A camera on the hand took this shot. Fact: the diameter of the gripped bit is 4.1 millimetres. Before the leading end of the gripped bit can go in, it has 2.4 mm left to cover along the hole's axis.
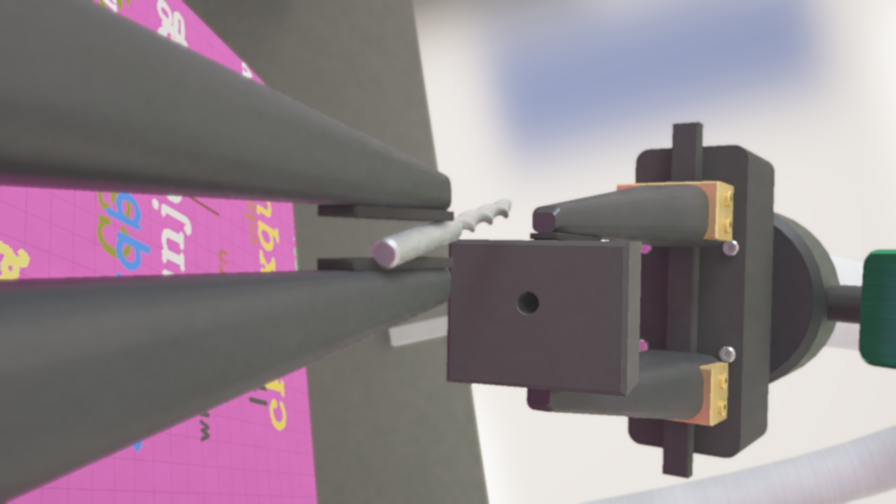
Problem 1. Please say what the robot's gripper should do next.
Swing the gripped bit's tail end 8.5 degrees toward the top of the picture, pivoting on its leading end. Shift the gripped bit 19.5 mm toward the bottom of the picture and 2.7 mm toward the viewer. Then slide it straight in.
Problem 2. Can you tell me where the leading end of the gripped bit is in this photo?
(506, 208)
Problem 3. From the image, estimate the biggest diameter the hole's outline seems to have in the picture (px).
22 px
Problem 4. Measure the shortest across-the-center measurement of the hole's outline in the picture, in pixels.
21 px
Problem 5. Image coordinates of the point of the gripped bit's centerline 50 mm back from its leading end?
(408, 245)
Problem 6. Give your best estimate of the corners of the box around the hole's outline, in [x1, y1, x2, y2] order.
[517, 292, 538, 314]
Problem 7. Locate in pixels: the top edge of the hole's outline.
(527, 292)
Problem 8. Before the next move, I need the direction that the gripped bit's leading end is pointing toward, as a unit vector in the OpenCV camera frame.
[0.35, -0.16, 0.92]
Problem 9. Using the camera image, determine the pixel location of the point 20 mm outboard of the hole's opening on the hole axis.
(498, 310)
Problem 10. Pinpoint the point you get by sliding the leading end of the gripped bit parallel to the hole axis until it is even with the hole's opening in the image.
(510, 208)
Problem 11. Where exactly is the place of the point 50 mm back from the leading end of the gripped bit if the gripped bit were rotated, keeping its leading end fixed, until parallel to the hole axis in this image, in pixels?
(406, 193)
